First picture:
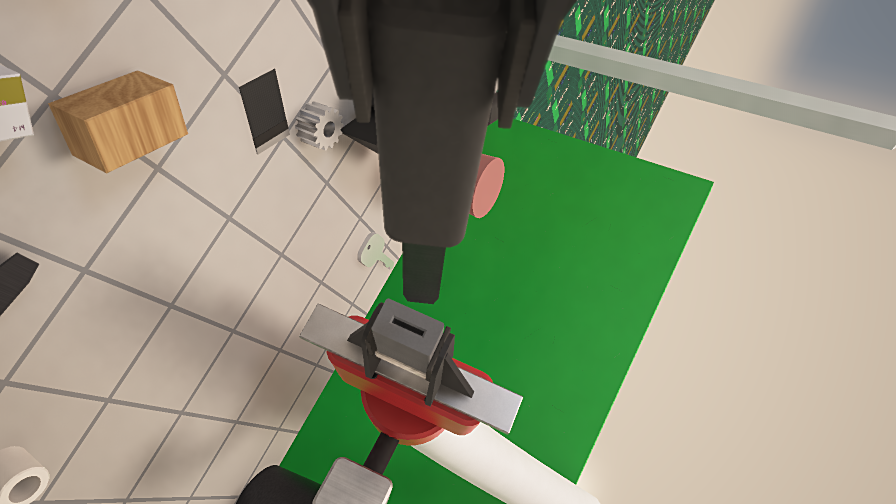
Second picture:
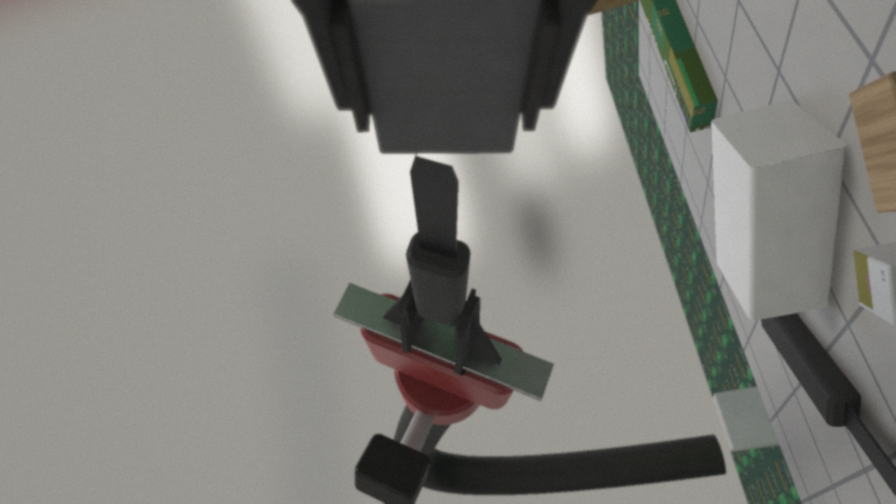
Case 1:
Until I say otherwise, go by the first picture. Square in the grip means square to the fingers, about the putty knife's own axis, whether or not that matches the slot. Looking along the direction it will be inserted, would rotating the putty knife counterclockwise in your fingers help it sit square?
Yes
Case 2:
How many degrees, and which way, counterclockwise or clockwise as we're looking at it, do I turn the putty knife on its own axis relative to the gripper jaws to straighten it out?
4 degrees counterclockwise
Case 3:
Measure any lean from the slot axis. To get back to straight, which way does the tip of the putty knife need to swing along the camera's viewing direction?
Away from the camera
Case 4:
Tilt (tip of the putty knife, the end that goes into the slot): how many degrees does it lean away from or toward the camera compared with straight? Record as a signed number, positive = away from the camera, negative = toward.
-2°
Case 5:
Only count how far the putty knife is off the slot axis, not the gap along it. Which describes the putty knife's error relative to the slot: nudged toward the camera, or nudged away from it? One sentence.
It's nudged away from the camera.
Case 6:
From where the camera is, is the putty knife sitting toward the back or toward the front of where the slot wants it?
back
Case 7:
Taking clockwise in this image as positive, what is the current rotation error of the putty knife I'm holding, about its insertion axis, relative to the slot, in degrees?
-18°
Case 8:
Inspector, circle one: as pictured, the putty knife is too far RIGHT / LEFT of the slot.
Right
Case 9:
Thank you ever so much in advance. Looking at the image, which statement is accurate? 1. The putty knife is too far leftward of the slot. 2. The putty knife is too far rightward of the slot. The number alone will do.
2
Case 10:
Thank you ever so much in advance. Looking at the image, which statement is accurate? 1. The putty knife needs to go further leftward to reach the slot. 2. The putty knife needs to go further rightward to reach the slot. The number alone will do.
1
